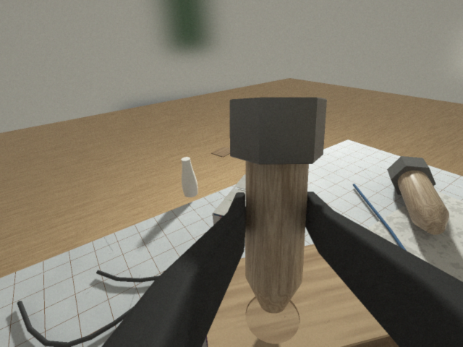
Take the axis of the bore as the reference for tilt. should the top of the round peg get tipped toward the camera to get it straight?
yes

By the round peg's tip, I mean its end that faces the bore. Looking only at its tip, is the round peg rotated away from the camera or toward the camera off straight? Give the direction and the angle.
Toward the camera, 16°
